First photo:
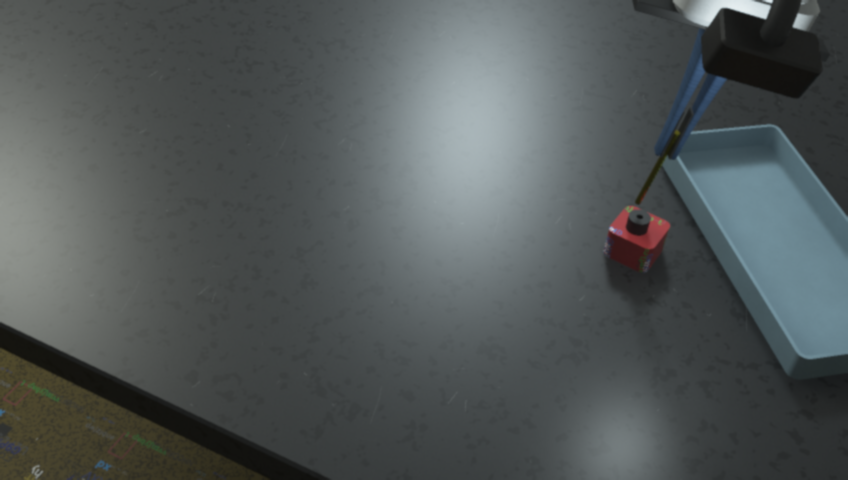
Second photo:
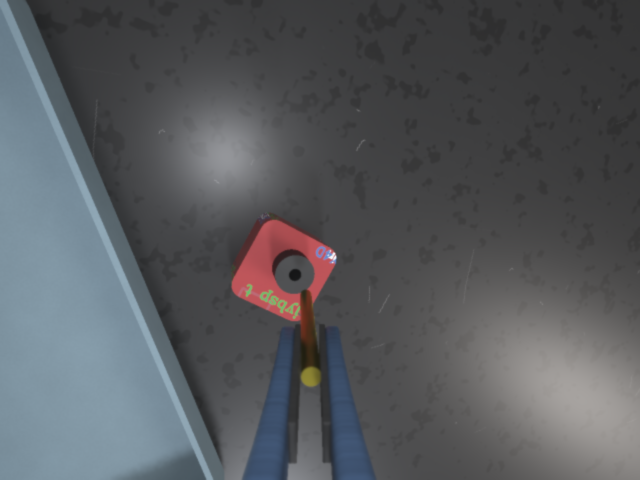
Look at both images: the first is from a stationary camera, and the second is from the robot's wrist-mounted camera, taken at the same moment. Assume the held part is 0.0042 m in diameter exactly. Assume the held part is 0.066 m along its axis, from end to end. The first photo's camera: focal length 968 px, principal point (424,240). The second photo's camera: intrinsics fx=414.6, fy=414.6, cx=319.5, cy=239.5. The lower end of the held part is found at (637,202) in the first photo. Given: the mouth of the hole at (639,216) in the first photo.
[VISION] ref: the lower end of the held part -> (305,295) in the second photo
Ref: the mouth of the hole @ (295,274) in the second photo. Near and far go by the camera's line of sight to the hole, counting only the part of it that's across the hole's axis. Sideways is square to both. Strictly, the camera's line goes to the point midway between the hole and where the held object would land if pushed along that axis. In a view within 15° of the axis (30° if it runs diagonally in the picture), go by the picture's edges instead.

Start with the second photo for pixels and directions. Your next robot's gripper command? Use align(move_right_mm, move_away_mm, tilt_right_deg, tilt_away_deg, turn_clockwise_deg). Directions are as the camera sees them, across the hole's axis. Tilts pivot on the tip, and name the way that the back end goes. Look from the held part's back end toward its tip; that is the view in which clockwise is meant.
align(0.3, -6.2, 6, 8, 0)
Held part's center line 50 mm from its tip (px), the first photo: (666,150)
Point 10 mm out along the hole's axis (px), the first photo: (642,205)
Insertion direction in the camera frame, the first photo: [-0.05, 0.72, 0.69]
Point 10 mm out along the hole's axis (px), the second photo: (299,282)
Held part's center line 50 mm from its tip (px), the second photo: (309,347)
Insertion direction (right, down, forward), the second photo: [-0.22, -0.19, 0.96]
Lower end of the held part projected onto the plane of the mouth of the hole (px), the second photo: (302,288)
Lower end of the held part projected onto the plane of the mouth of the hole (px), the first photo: (635,210)

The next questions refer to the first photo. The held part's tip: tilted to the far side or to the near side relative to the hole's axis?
Far side
